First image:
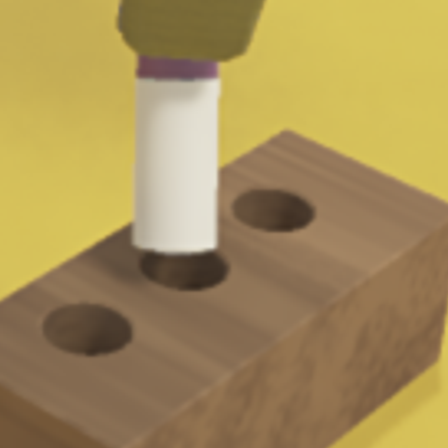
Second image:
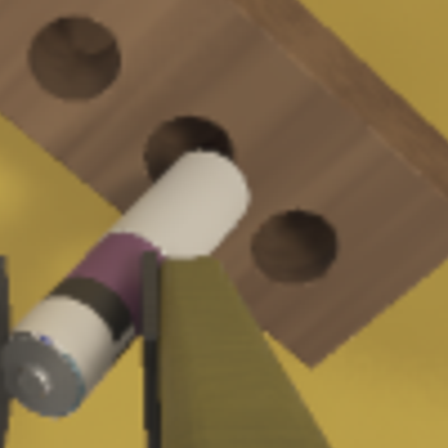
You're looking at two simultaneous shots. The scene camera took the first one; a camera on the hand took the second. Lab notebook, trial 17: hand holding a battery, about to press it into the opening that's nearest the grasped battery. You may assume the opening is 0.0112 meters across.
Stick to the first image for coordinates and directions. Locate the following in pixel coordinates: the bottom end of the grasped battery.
(174, 247)
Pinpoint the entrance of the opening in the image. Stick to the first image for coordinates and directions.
(184, 264)
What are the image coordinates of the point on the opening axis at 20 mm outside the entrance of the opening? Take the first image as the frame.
(197, 131)
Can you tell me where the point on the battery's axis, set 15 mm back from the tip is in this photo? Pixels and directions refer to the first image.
(176, 130)
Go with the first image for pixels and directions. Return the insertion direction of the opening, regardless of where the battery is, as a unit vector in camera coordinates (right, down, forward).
[-0.08, 0.89, 0.44]
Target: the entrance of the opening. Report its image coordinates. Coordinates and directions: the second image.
(188, 158)
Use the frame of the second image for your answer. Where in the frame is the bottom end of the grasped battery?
(210, 188)
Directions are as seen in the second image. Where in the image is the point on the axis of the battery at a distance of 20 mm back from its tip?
(139, 265)
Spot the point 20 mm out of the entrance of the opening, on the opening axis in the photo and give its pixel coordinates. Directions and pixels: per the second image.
(191, 237)
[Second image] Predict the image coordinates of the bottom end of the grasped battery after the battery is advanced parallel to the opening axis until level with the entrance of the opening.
(209, 172)
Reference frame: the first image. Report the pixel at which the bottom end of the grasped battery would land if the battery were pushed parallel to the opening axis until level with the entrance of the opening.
(171, 275)
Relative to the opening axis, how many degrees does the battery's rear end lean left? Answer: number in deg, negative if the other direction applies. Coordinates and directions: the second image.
25
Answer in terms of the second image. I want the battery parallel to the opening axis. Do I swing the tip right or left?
Left
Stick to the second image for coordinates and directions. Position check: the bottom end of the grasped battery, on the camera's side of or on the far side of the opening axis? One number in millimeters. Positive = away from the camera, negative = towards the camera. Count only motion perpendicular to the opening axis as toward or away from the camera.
2
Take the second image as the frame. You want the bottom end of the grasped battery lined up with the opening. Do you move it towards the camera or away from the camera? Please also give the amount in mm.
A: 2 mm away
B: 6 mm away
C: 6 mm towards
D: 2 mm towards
D
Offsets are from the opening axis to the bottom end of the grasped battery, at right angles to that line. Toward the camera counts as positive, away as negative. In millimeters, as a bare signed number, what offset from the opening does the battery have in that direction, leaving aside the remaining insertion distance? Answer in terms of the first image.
3
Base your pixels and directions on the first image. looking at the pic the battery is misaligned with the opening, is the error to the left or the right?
to the left
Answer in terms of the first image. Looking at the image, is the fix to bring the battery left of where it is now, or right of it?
The fix is to bring it right.
